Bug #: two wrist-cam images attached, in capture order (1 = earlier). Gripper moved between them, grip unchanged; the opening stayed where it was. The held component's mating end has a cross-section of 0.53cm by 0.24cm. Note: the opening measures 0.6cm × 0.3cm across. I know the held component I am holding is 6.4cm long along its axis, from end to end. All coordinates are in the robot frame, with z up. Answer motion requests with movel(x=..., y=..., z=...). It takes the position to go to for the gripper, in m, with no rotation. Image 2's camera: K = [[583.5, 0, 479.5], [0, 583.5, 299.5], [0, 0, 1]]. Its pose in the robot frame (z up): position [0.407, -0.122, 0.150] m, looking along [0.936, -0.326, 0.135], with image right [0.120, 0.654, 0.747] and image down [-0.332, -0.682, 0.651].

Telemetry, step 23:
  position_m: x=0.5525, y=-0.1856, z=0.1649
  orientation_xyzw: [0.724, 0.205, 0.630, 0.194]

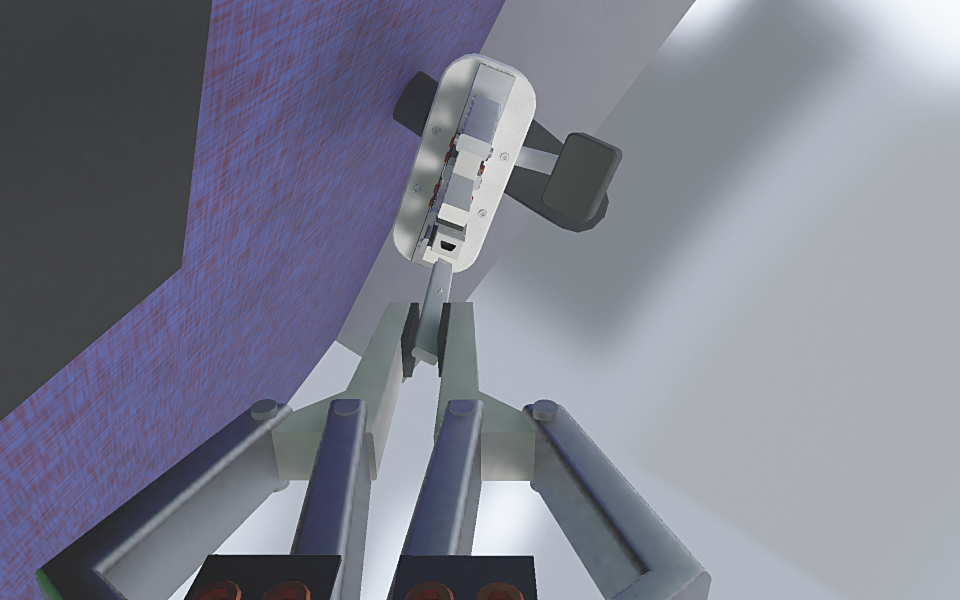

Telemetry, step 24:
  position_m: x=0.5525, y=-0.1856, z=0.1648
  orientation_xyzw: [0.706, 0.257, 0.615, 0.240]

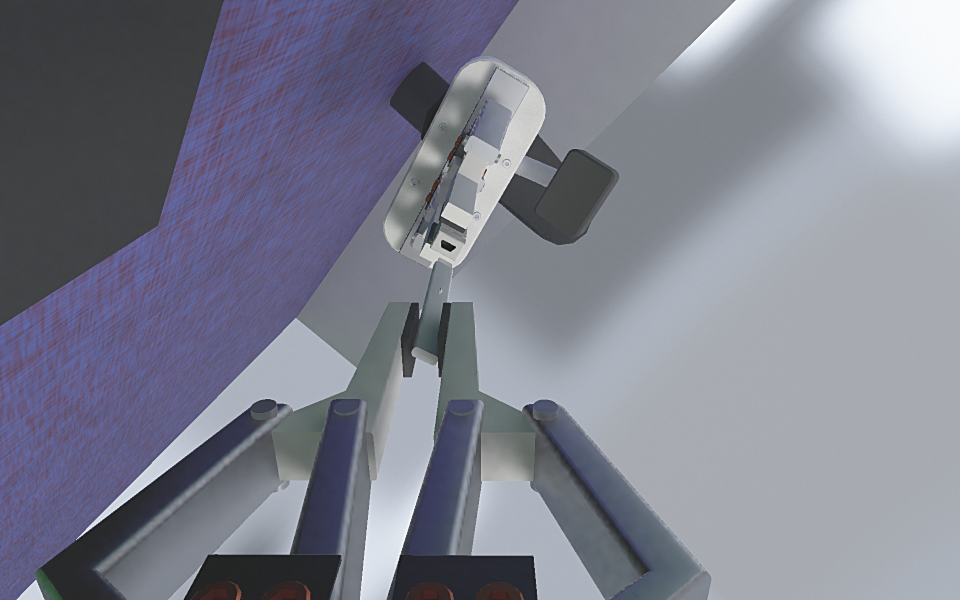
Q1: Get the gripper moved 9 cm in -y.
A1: movel(x=0.5525, y=-0.2756, z=0.1648)
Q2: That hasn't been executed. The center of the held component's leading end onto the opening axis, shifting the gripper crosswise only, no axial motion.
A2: movel(x=0.5525, y=-0.1855, z=0.1646)
